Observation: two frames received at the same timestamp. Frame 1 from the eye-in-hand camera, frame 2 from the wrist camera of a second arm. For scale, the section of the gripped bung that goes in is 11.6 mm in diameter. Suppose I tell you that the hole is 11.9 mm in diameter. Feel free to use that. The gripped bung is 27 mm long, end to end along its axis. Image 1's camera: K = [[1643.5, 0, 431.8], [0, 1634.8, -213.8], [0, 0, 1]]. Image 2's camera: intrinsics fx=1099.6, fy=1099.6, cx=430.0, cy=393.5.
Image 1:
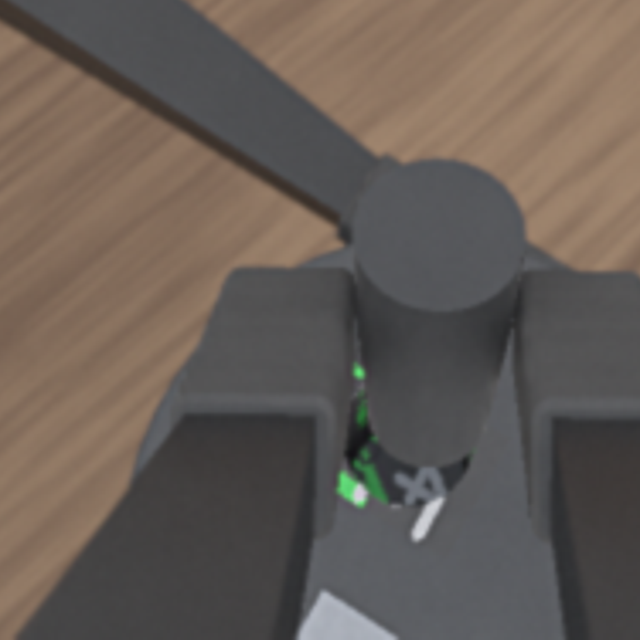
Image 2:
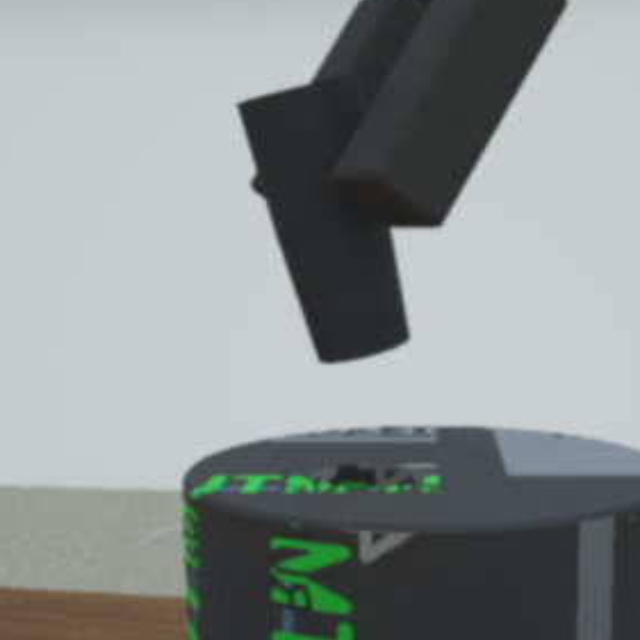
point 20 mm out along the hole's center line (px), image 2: x=367, y=281
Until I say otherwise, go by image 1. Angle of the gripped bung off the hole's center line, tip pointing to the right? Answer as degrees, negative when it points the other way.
-1
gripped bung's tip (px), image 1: x=428, y=408
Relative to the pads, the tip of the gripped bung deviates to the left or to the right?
left
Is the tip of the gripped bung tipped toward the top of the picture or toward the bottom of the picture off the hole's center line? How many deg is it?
down, 15°
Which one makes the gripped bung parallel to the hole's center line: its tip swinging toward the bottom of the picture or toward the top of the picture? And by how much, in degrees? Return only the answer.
up, 15°
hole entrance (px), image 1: x=408, y=434
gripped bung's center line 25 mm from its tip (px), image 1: x=438, y=244
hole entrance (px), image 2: x=369, y=475
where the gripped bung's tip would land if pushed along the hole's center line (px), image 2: x=365, y=472
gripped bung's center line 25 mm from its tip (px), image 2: x=301, y=105
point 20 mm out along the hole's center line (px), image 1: x=409, y=385
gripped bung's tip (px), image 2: x=364, y=348
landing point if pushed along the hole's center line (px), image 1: x=426, y=438
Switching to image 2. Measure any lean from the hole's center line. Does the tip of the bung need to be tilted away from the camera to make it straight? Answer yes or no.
no
